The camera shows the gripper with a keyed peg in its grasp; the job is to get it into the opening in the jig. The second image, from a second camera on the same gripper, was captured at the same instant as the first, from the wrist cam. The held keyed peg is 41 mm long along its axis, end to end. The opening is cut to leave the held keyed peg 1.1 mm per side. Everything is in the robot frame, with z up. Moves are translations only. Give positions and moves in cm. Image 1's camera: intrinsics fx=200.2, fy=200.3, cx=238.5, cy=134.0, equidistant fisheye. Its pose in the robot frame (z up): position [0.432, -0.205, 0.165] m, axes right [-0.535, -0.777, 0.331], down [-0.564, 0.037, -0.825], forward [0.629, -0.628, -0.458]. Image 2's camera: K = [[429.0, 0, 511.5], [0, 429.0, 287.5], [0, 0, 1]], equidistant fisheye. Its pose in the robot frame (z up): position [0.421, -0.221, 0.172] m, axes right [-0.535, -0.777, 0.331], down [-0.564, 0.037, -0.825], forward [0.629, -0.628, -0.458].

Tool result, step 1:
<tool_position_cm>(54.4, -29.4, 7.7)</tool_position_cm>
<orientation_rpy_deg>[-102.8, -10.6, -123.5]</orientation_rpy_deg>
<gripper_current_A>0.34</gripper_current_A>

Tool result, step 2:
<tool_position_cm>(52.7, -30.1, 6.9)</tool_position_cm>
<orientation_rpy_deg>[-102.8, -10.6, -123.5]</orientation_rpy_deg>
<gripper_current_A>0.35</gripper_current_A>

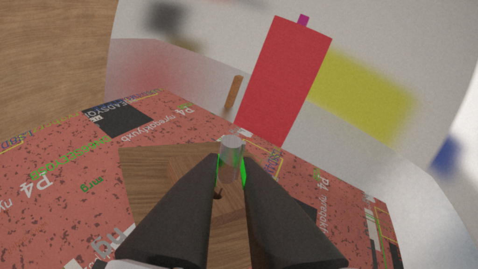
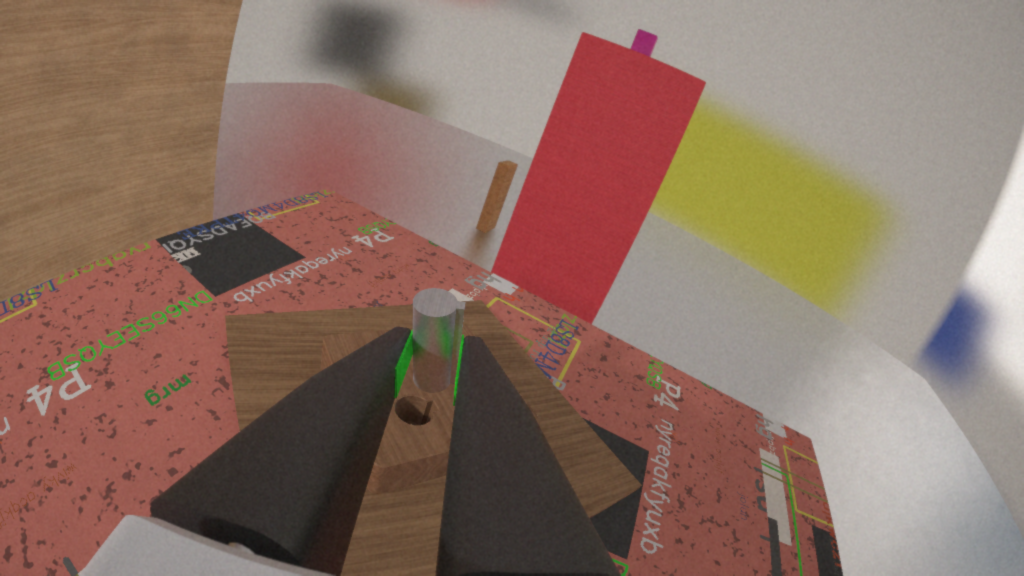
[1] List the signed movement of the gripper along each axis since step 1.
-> (-1.7, -0.7, -0.8)

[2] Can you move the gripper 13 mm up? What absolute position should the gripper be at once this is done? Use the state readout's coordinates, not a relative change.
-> (52.7, -30.1, 8.2)
